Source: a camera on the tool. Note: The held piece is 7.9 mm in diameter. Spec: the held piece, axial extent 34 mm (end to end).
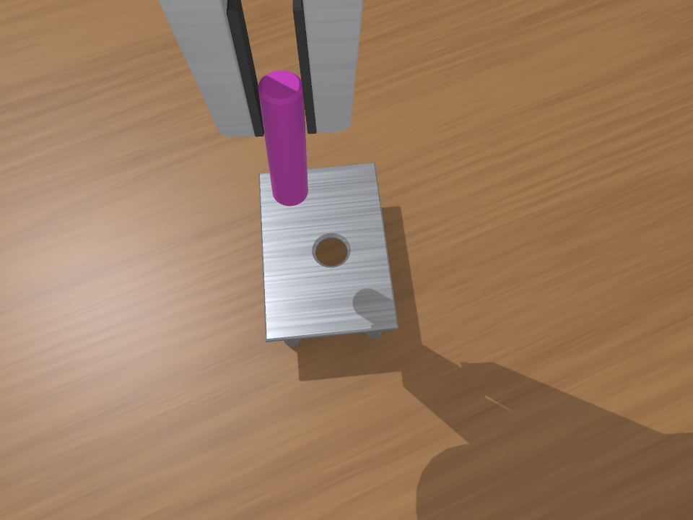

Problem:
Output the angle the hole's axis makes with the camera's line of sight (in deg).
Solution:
26.6°
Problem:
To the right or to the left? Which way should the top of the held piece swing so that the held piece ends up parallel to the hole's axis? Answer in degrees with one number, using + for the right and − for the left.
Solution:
-3.3
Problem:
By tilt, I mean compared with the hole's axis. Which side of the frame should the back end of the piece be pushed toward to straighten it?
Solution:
Left
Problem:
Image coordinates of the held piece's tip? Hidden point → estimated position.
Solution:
(290, 192)
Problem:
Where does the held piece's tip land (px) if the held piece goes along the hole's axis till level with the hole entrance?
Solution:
(303, 257)
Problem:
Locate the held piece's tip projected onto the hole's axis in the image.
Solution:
(324, 183)
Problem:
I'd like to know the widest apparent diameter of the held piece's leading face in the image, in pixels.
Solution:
29 px
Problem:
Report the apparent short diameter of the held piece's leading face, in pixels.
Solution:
24 px
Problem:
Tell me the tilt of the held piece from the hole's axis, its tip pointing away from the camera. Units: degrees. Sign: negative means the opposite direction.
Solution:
-0.9
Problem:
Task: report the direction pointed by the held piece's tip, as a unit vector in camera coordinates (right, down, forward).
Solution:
[-0.03, 0.45, 0.89]
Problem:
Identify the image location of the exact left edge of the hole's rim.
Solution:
(315, 252)
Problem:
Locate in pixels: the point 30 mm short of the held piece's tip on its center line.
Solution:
(282, 99)
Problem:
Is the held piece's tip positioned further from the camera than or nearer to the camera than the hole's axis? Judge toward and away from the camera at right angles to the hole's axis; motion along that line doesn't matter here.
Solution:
nearer
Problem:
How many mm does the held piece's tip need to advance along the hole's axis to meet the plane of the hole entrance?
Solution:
33.2 mm
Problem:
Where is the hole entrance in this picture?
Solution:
(331, 250)
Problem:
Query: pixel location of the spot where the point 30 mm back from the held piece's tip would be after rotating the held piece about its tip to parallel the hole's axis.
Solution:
(272, 103)
